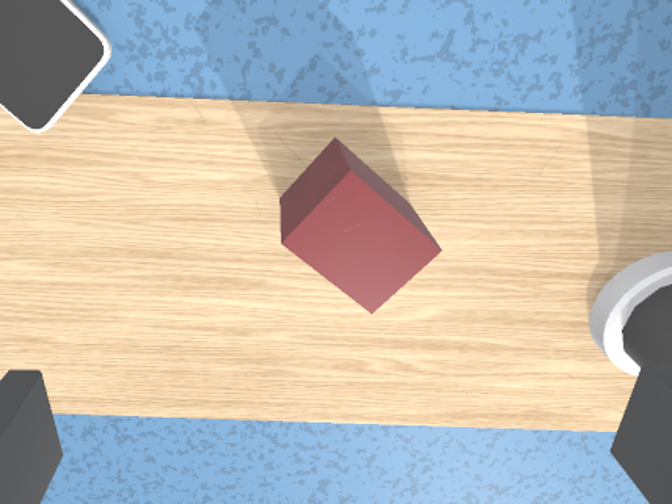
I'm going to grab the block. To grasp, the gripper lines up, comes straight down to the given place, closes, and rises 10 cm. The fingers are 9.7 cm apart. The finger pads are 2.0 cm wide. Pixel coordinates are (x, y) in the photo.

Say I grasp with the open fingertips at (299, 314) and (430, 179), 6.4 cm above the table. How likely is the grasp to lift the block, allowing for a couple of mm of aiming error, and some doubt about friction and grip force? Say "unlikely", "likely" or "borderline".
borderline
